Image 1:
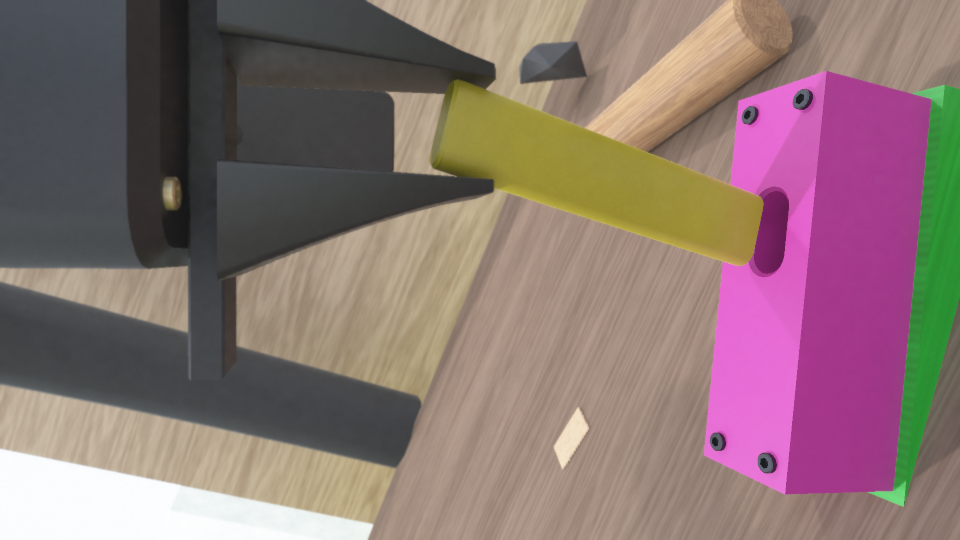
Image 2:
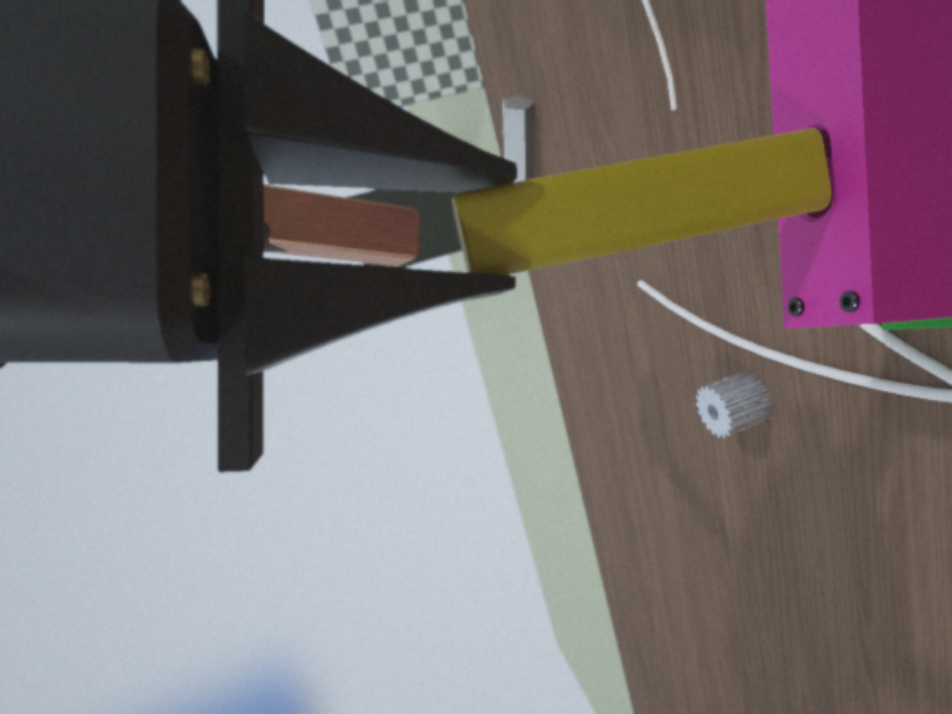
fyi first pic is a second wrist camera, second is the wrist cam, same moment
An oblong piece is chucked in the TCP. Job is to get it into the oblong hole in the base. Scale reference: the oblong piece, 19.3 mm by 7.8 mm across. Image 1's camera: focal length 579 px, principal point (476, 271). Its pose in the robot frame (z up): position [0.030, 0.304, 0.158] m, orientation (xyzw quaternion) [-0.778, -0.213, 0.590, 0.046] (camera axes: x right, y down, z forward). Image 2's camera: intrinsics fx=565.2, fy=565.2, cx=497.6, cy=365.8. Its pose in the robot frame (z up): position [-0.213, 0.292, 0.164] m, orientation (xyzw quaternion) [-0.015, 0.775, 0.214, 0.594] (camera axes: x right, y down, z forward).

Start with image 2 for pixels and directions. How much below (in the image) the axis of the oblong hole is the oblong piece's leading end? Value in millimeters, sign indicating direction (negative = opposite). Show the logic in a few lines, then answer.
Leading end at (817, 169), oblong hole at (812, 173)
Gap along the axis ≈ 2.4 mm
Pushed straight in, it lands at (826, 169)
Its miss has a component of 4.8 px toward the top of the picture
Scale that way ≈ 4.41 px/mm
Offset = 4.8 / 4.41 = 1.1 mm
=> -1.1
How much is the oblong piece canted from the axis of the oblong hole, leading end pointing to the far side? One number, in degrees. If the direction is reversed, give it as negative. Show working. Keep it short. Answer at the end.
If it were straight, the oblong piece would be seen about 48° from end-on
It's seen about 50° from end-on
Its rear end leans 50 - 48 = 2° to the far side, so its leading end points to the near side
=> -2
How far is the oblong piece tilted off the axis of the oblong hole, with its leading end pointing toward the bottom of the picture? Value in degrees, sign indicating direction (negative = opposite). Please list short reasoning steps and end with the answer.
Leading end at (817, 169)
50 mm back along its center line: (621, 207)
If it were straight, that would be at (623, 171)
The difference has a component of 35.9 px toward the bottom of the picture
At about 4.72 px/mm, that's 35.9 / 4.72 = 7.6 mm
Its rear end leans asin(7.6 / 50) = 9° that way, so its leading end points toward the top of the picture
=> -9
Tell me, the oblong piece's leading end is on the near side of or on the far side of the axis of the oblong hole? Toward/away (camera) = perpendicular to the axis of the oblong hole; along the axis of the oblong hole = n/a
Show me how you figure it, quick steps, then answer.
Image 2: leading end at (817, 169), oblong hole at (812, 173)
Image 1: leading end at (748, 231), oblong hole at (767, 231)
Let g be the gap along the axis, d the offset away from image 2's camera, and s the offset downward in image 2
s ≈ -1.1 mm
In image 2 it looks -0.9 mm out along the axis: 0.75 g + 0.66 d = -0.9
In image 1 it looks 4.6 mm out along the axis: 0.72 g - 0.69 d - 0.09 s = 4.6
Solving: g = 2.4 mm, d = -4.1 mm
=> near side
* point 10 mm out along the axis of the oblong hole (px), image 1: (736, 227)
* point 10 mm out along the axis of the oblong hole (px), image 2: (777, 174)
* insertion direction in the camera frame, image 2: [0.97, -0.09, 0.22]
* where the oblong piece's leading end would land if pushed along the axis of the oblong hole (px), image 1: (755, 232)
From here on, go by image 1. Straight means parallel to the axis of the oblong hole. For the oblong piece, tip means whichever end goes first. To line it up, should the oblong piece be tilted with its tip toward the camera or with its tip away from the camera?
Tilt it 3° with its tip toward the camera.
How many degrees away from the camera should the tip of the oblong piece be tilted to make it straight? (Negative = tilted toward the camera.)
-3°
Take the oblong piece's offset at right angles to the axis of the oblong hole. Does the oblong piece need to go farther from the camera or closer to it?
Closer to the camera, by 4.1 mm.
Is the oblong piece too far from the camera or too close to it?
Too far from the camera, by 4.1 mm.
